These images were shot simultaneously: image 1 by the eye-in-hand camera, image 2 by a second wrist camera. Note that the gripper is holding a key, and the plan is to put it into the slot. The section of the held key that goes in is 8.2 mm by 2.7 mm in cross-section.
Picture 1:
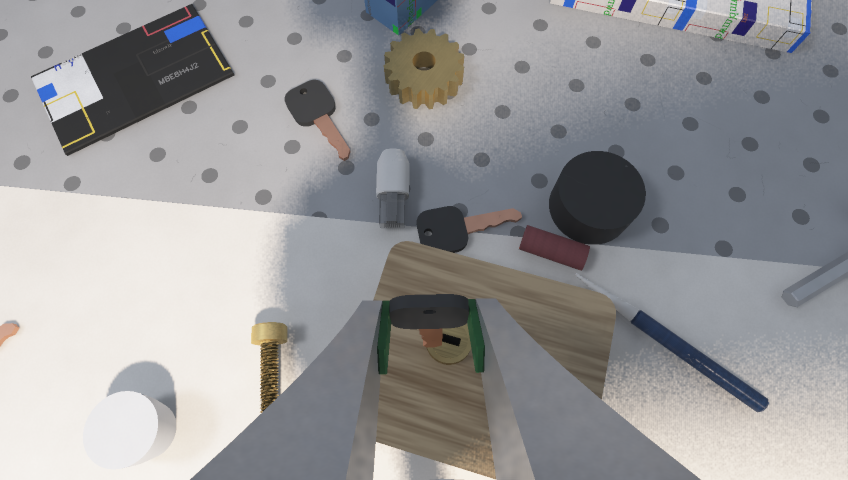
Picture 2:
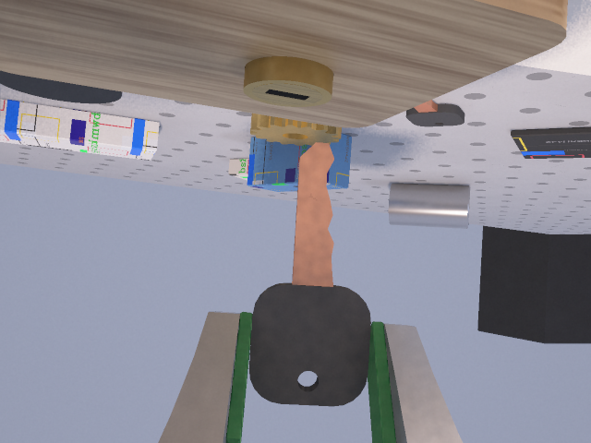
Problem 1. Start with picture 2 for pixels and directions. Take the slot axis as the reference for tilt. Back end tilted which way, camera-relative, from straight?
Away from the camera.
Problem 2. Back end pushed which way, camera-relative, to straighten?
Toward the camera.
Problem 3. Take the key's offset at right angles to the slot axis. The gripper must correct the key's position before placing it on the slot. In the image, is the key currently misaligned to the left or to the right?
To the right
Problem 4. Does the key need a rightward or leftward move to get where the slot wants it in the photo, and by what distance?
Leftward, 7.4 mm
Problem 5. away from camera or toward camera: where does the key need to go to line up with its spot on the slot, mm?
away from camera, 2.9 mm
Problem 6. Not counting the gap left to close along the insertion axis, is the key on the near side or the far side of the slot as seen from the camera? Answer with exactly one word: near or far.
near
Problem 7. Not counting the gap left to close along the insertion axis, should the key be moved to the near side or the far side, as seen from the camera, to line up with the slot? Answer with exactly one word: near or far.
far
